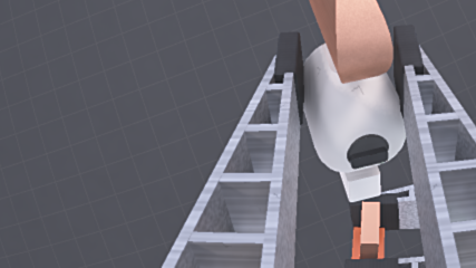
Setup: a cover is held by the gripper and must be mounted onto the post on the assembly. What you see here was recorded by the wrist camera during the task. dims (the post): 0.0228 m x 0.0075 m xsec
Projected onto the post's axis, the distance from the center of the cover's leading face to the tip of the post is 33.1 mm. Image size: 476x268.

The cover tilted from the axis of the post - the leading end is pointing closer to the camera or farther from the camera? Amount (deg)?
4° farther
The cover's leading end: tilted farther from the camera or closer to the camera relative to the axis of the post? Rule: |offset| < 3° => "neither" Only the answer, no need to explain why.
Farther
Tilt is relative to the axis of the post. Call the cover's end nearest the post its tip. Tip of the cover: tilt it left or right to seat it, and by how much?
Left by 4°
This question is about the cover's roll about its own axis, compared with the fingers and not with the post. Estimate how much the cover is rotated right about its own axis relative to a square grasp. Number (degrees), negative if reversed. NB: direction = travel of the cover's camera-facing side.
13
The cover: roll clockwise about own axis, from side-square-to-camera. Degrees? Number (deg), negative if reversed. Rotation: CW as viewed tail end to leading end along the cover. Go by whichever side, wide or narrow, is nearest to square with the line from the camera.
-12
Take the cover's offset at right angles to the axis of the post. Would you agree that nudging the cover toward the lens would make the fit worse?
Yes
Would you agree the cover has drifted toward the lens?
Yes
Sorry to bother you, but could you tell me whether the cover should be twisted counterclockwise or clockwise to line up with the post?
Clockwise
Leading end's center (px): (355, 172)
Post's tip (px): (370, 222)
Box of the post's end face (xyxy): [360, 201, 379, 243]
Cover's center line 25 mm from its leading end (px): (352, 126)
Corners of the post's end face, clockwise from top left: (362, 201), (379, 202), (379, 243), (360, 243)
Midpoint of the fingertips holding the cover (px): (347, 54)
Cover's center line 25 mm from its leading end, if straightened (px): (357, 123)
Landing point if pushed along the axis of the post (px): (354, 225)
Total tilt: 5°
